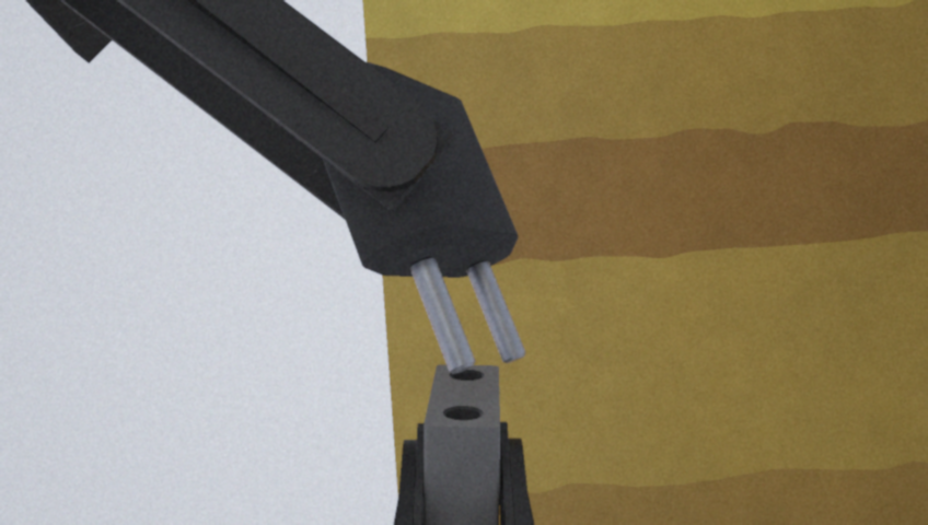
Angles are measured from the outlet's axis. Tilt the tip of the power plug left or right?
Left

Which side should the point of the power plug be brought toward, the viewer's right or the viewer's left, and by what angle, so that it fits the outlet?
The viewer's left, 22.1°

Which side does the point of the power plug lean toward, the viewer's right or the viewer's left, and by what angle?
The viewer's right, 22.1°

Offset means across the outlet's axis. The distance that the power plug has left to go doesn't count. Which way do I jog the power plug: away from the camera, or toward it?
away

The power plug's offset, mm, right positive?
4.3 mm

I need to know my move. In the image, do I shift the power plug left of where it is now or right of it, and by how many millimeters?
Left of it, 4.3 mm

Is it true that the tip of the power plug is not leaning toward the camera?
No
